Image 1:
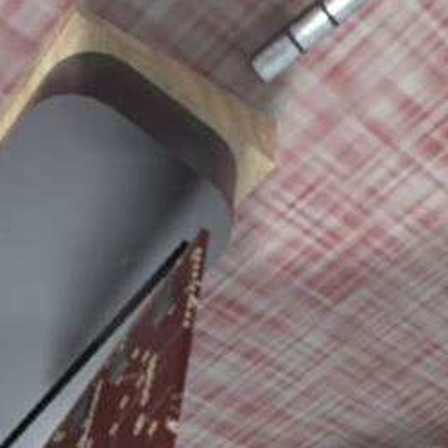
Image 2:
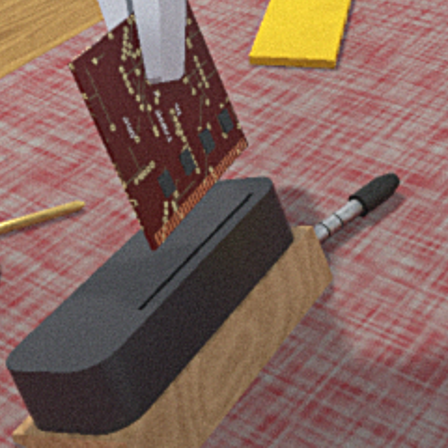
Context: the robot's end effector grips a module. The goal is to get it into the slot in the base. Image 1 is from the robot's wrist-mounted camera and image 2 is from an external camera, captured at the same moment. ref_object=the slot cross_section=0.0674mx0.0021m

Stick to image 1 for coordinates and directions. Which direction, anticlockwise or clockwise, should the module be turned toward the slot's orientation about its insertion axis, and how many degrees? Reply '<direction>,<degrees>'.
clockwise,6
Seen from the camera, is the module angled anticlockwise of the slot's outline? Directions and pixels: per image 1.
Yes
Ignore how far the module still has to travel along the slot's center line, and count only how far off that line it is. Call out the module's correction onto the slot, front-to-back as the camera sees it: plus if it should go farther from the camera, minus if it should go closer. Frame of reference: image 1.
+9.4 mm
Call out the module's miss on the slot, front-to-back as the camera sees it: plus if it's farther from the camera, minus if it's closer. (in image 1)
-9.4 mm
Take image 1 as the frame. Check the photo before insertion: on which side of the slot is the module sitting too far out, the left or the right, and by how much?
The right, 4.5 mm
